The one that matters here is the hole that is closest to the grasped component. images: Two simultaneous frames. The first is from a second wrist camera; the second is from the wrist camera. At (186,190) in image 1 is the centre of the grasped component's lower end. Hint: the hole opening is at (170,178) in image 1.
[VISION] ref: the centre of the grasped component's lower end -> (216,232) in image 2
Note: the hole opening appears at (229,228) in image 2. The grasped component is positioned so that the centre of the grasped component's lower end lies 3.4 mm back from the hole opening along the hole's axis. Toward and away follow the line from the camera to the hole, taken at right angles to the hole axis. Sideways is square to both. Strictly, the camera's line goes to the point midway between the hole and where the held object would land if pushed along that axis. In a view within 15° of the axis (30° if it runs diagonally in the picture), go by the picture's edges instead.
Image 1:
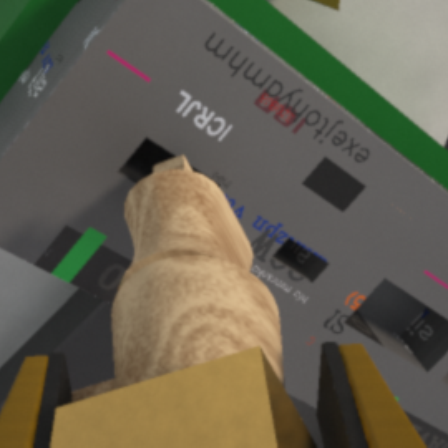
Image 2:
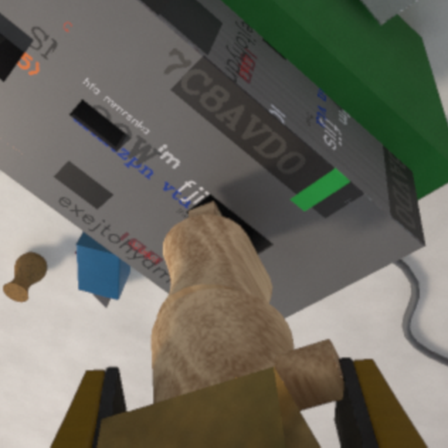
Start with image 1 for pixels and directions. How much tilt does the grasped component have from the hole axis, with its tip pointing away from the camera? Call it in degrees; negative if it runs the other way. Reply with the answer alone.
-1
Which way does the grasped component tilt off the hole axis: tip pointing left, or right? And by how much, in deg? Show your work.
Tip at (186,190)
50 mm back along its center line: (201,413)
If it were straight, that would be at (279,379)
The difference has a component of 86.1 px left
At about 7.06 px/mm, that's 86.1 / 7.06 = 12.2 mm
Its rear end leans asin(12.2 / 50) = 14° that way, so its tip points right
So: right, 14 degrees
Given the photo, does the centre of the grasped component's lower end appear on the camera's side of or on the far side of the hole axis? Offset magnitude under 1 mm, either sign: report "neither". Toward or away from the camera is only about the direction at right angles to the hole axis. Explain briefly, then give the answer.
Image 1: tip at (186,190), hole at (170,178)
Image 2: tip at (216,232), hole at (229,228)
Let g be the gap along the axis, d the offset away from image 1's camera, and s the offset to the right in image 1
s ≈ 2.1 mm
In image 1 it looks 3.8 mm out along the axis: 0.56 g + 0.83 d - 0.01 s = 3.8
In image 2 it looks 1.8 mm out along the axis: 0.71 g - 0.6 d + 0.36 s = 1.8
Solving: g = 3.4 mm, d = 2.3 mm
So: far side
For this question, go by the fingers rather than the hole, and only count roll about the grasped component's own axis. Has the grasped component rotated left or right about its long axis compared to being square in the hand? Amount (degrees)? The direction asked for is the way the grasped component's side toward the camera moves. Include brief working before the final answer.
Across its tip, its midline runs from (173,195) to (200,185)
Square in the fingers, that would run from (171,191) to (201,190)
So it's rolled about 21° left
So: left, 21 degrees
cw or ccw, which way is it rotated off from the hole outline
cw
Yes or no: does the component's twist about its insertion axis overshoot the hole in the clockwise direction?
Yes
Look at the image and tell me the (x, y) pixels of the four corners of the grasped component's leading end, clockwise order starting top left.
(155,165), (183,154), (216,215), (189,225)
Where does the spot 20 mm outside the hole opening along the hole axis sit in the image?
(195,233)
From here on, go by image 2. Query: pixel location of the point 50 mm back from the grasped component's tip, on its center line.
(226,423)
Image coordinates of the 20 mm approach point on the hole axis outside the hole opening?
(214,290)
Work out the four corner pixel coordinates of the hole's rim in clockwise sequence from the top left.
(187,212), (210,194), (272,244), (248,259)
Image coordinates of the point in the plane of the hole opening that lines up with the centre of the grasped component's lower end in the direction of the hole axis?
(219,222)
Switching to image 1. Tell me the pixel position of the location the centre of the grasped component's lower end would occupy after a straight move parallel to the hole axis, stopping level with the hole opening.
(182,182)
